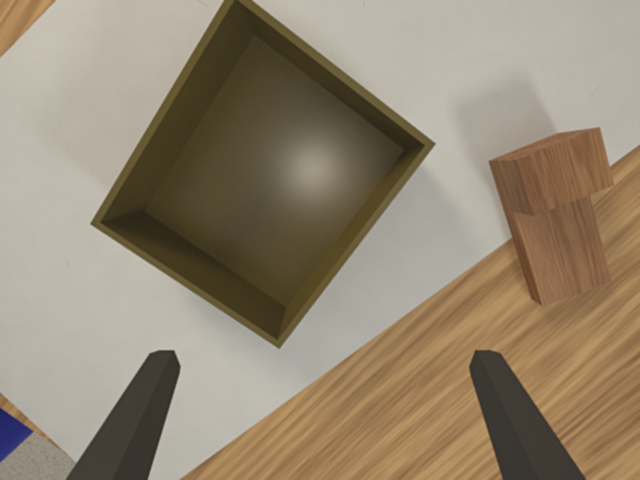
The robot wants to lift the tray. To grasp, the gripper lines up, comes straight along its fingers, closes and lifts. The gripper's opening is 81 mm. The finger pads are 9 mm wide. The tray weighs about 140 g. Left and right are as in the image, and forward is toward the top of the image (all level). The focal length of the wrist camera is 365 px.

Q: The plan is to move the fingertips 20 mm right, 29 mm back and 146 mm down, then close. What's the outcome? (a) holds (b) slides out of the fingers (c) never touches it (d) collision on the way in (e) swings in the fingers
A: d
